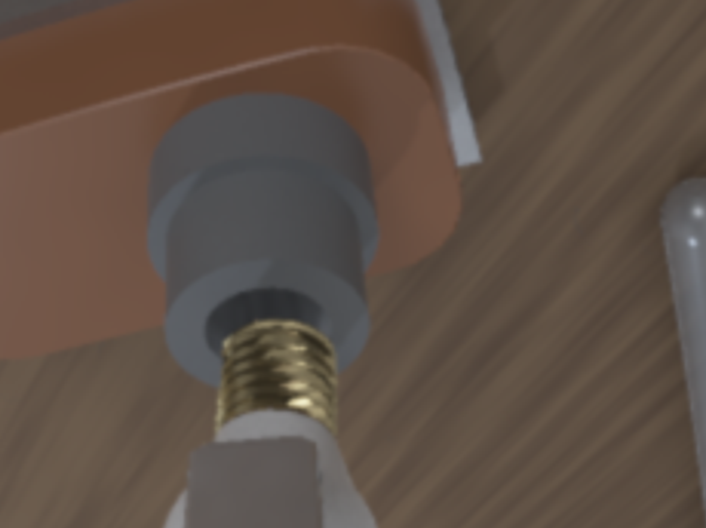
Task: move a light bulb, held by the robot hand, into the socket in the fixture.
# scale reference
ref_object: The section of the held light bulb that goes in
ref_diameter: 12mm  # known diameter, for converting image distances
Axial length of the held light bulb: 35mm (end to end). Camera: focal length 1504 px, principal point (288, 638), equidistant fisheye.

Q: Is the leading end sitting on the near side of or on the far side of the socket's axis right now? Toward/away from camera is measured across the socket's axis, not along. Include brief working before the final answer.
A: Leading end at (279, 353), socket at (267, 330)
Gap along the axis ≈ 1.4 mm
Pushed straight in, it lands at (279, 343)
Its miss has a component of 13.0 px to the far side
Scale that way ≈ 6.43 px/mm
Offset = 13.0 / 6.43 = 2.0 mm
Final answer: Far side
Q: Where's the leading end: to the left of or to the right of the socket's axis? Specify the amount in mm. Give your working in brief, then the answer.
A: Leading end at (279, 353), socket at (267, 330)
Gap along the axis ≈ 1.4 mm
Pushed straight in, it lands at (279, 343)
Its miss has a component of 11.1 px right
Scale that way ≈ 9.8 px/mm
Offset = 11.1 / 9.8 = 1.1 mm
Final answer: 1.1 mm right
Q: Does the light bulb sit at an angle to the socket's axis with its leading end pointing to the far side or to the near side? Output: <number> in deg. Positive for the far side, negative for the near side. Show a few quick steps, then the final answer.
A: If it were straight, the light bulb would be seen about 49° from end-on
It's seen about 50° from end-on
Its tail end leans 50 - 49 = 1° to the far side, so its leading end points to the near side
Final answer: -1
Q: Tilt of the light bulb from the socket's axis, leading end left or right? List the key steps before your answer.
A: Leading end at (279, 353)
10 mm back along its center line: (276, 431)
If it were straight, that would be at (284, 430)
The difference has a component of 7.7 px left
At about 10.19 px/mm, that's 7.7 / 10.19 = 0.8 mm
Its tail end leans asin(0.8 / 10) = 5° that way, so its leading end points right
Final answer: Right
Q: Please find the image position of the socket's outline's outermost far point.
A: (269, 370)
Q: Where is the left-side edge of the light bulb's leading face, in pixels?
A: (223, 353)
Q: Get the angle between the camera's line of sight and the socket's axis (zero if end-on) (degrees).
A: 48
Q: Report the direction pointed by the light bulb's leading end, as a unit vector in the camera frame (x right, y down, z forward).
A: [0.03, -0.87, 0.48]
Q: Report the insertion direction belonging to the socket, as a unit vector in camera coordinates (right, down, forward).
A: [-0.04, -0.87, 0.50]
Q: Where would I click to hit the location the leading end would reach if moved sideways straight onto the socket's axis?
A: (268, 341)
